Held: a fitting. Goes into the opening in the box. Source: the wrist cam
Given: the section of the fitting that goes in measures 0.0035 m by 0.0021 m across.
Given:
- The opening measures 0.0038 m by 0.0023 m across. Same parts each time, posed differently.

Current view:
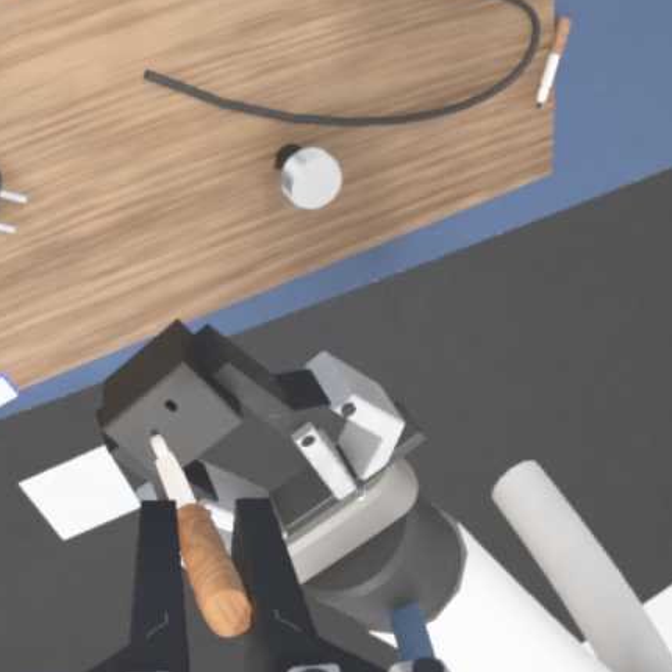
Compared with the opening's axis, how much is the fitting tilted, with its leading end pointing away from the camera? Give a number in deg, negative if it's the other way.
+8
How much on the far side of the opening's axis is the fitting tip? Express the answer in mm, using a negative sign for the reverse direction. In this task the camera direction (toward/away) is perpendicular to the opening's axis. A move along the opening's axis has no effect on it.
-3.4
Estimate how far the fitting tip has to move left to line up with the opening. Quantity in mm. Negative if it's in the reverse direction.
-4.0
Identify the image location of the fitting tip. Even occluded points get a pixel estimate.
(156, 434)

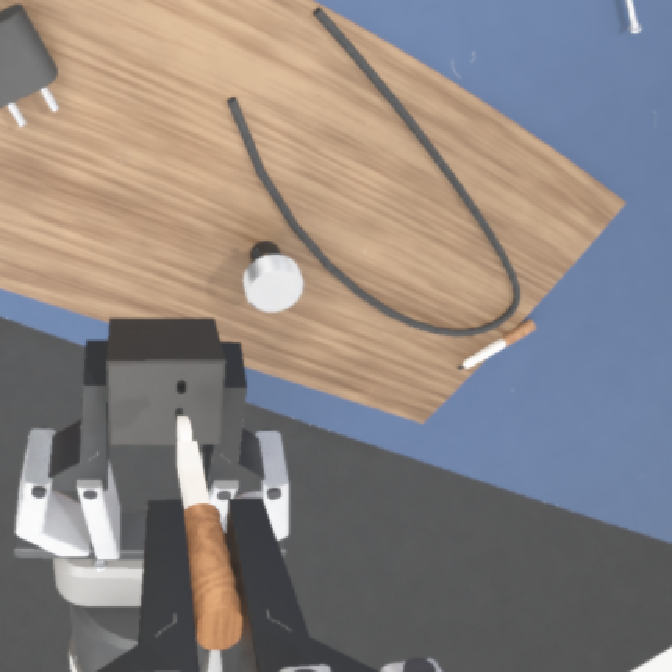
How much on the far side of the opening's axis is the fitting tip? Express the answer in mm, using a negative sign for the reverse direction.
-0.3
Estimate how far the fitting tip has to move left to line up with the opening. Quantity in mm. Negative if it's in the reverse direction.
-1.3
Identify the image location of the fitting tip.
(179, 413)

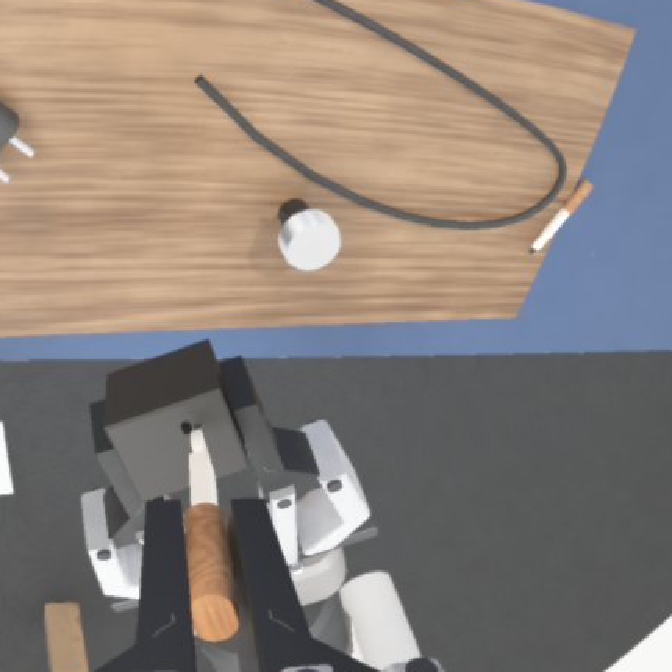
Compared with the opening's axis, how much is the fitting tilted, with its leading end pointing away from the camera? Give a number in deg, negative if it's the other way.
+7
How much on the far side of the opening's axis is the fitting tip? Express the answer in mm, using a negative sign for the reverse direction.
-1.0
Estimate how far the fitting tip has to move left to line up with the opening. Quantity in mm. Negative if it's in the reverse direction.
+2.7
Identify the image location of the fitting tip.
(198, 429)

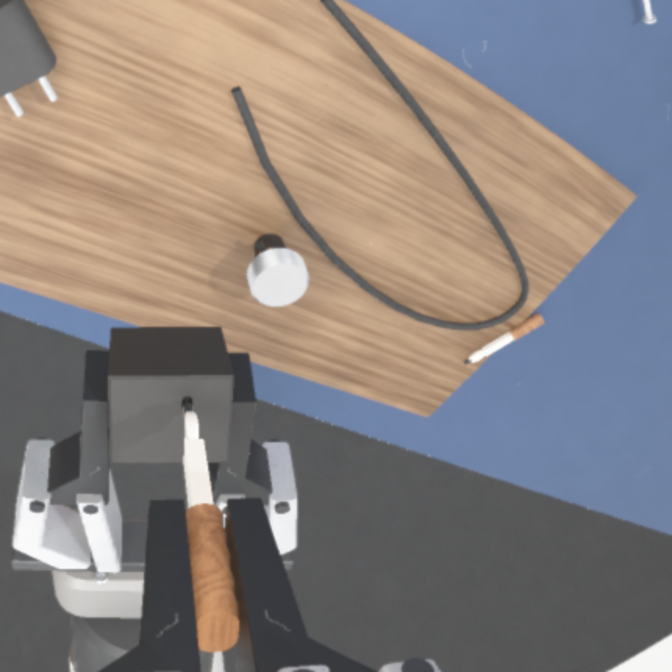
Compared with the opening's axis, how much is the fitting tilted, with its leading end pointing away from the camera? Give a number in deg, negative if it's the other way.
0
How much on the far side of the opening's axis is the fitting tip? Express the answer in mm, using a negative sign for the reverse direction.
0.0
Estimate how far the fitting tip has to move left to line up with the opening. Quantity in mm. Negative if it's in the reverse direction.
0.0
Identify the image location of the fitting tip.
(188, 409)

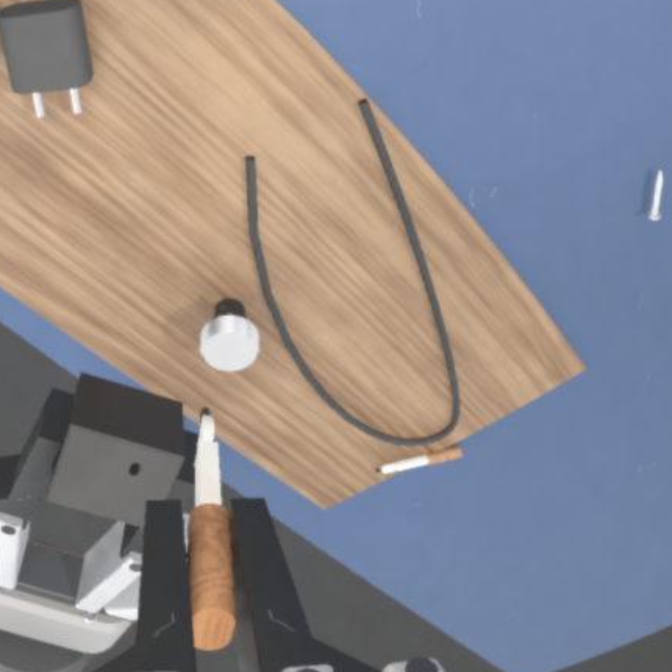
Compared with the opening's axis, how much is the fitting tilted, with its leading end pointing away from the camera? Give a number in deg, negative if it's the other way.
+1
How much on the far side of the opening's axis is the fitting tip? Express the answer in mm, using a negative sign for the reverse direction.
-16.3
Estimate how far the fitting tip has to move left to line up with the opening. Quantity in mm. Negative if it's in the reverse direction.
+16.5
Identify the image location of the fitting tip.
(204, 413)
